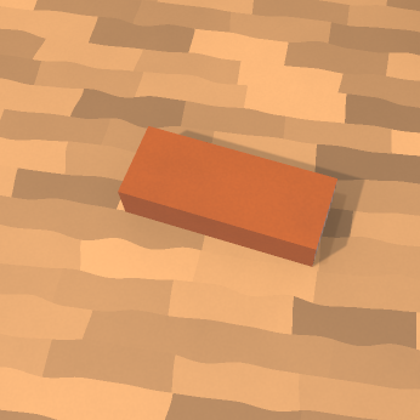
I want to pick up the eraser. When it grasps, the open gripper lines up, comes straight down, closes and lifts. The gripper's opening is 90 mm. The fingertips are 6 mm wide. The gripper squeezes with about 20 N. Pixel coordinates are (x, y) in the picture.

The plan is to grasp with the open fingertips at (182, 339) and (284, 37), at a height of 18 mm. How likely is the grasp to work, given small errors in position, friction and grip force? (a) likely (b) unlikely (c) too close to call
b
